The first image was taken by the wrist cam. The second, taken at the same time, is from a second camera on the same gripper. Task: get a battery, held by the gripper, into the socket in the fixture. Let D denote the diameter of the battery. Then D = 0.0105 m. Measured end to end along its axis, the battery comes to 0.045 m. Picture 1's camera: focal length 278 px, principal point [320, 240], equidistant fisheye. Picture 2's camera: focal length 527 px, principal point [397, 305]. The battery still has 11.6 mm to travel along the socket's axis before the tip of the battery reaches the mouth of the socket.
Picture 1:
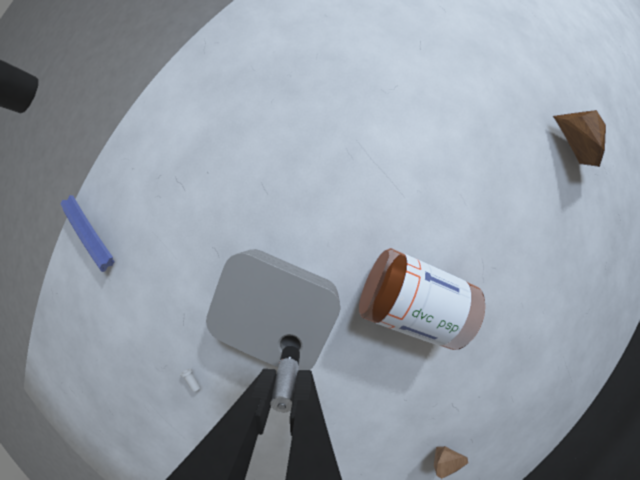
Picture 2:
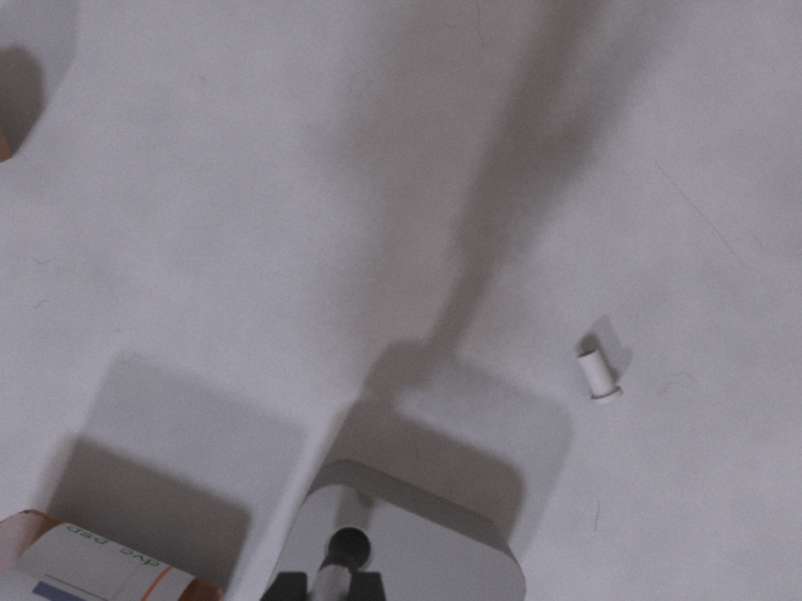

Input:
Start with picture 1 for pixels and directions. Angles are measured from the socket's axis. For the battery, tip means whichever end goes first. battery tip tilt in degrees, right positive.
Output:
-3

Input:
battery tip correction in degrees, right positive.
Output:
3

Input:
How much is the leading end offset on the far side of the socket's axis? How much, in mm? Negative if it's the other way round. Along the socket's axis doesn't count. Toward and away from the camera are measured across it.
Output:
-1.0

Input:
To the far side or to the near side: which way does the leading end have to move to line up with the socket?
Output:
Far side

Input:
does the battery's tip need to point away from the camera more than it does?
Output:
yes

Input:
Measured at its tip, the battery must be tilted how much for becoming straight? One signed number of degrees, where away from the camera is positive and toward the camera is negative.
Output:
+7°
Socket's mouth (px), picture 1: [290, 345]
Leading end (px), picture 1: [291, 353]
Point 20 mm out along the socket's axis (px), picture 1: [285, 360]
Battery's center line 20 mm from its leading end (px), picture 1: [287, 373]
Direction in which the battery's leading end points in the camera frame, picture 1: [0.00, -0.16, 0.99]
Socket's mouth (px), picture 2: [349, 550]
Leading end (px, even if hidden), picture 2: [339, 569]
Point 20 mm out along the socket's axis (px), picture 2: [343, 582]
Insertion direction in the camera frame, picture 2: [-0.02, 0.04, 1.00]
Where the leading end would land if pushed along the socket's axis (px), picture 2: [342, 552]
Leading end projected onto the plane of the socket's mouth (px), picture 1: [293, 345]

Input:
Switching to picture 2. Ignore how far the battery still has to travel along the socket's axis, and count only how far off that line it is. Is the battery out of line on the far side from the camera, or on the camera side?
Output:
On the far side from the camera, 0.9 mm.

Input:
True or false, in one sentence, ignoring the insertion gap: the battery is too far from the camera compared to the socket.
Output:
True, it is too far from the camera.
